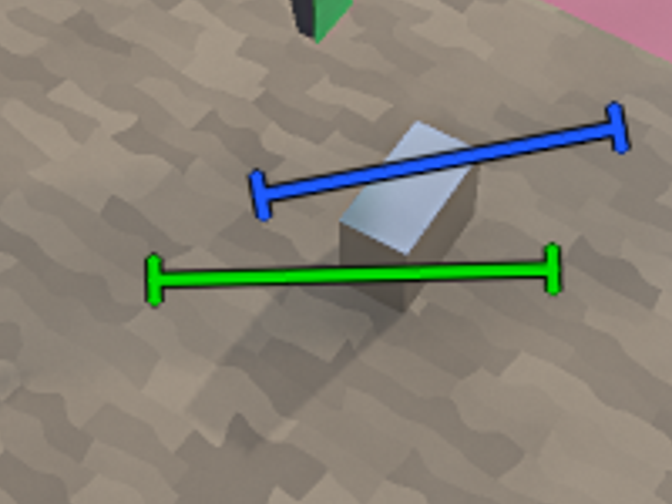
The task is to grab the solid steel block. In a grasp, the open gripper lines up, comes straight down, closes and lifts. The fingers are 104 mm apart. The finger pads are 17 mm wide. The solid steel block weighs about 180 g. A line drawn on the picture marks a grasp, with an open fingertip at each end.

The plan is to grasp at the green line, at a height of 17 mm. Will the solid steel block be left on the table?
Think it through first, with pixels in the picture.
Open fingertips: (154, 280) and (552, 269)
Way in: clear.
The fingers overlap it by 12 mm from their tips.
They meet a corner or a slope.
That's too steep for friction to hold.
Answer: Yes.
